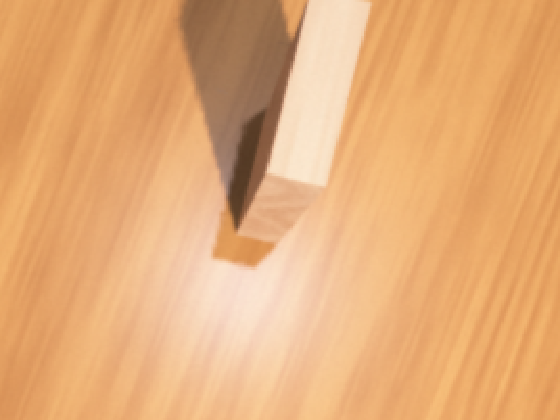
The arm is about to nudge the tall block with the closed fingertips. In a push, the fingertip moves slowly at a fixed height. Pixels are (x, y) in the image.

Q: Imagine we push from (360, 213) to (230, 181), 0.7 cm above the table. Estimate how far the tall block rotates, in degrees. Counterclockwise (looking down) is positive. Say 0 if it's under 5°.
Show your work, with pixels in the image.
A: In the image, it goes mostly left.
The center of mass is at (291, 139). Projected to the push's height, it's at (274, 171).
The push's line passes below the center of mass.
Pushing left, below the center of mass, turns it clockwise.
Answer: -67
